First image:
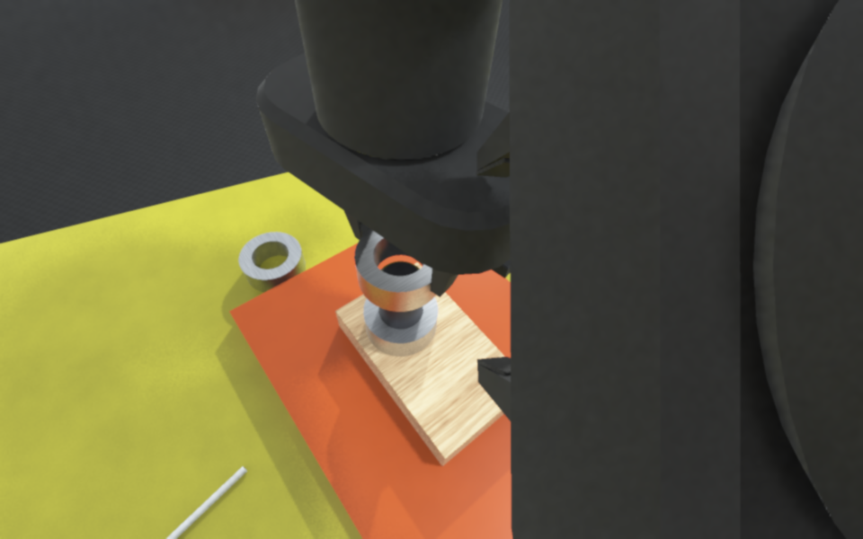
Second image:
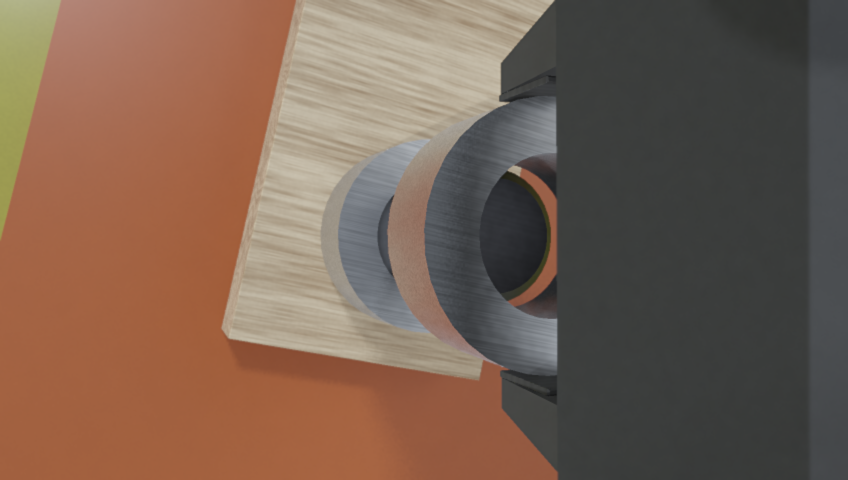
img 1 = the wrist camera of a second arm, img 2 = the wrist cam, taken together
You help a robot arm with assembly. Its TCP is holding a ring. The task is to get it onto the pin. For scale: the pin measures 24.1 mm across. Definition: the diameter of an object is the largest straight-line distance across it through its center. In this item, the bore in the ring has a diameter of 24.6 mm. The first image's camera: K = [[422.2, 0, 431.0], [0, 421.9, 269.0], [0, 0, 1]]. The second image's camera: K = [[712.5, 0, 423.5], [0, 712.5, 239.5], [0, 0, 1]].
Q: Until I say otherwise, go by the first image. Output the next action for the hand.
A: It's lined up and straight, so guide it straight on.
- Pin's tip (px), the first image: (400, 278)
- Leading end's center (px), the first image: (400, 275)
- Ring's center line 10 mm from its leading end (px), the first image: (400, 263)
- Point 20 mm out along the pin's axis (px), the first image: (400, 253)
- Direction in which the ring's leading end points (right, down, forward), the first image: [-0.05, 0.58, 0.81]
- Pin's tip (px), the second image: (496, 235)
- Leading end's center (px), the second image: (502, 236)
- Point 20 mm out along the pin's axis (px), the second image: (557, 235)
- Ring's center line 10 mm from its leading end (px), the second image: (531, 236)
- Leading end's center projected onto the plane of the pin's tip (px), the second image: (496, 236)
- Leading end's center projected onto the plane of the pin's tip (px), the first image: (400, 278)
